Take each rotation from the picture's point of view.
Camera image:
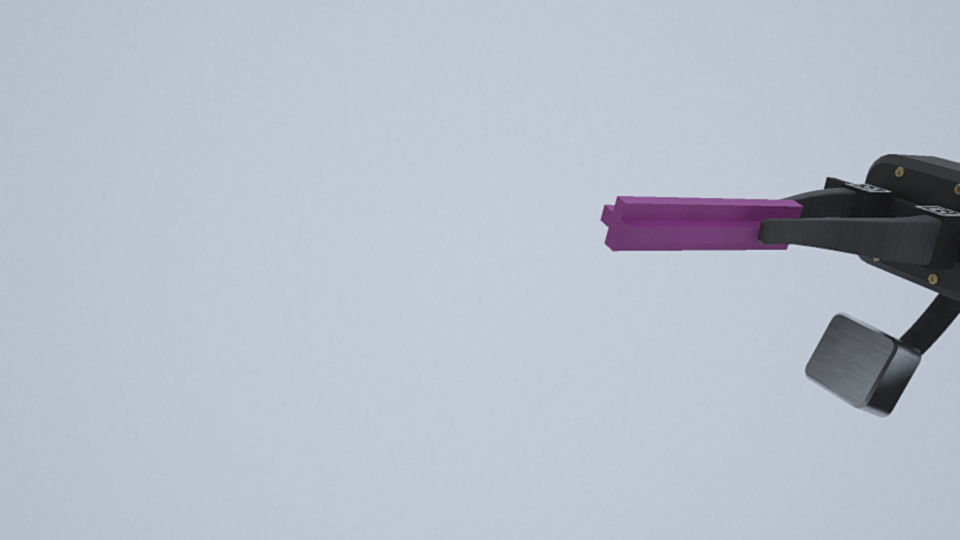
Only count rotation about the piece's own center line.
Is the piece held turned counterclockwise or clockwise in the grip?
clockwise
